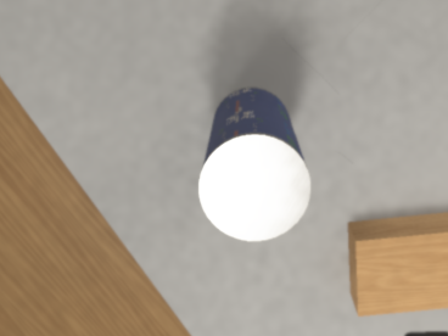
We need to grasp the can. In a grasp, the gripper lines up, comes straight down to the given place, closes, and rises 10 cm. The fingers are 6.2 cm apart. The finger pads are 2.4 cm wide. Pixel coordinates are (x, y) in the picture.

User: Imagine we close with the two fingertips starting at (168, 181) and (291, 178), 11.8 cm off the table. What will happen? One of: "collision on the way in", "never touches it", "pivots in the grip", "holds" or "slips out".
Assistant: collision on the way in
